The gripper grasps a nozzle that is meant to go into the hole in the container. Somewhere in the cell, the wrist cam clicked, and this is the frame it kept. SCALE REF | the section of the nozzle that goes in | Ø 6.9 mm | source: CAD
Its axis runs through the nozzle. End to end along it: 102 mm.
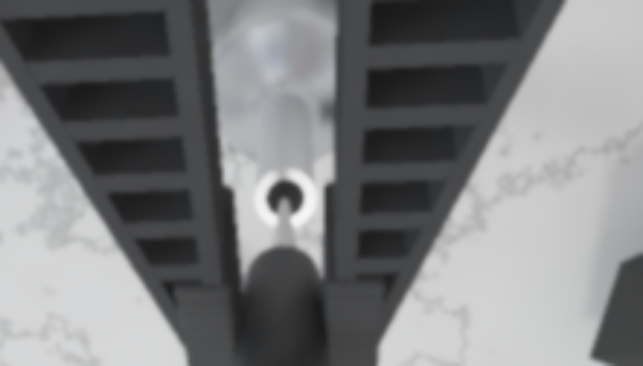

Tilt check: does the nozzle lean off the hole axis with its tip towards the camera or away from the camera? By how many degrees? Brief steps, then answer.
If it were straight, the nozzle would be seen about 24° from end-on
It's seen about 17° from end-on
Its back end leans 24 - 17 = 7° towards the camera, so its tip points away from the camera
Answer: away, 7°
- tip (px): (284,202)
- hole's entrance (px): (285,198)
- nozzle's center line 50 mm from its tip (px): (282,304)
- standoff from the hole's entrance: 1.2 mm
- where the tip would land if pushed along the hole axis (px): (284,199)
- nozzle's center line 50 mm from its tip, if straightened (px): (283,340)
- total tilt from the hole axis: 7°
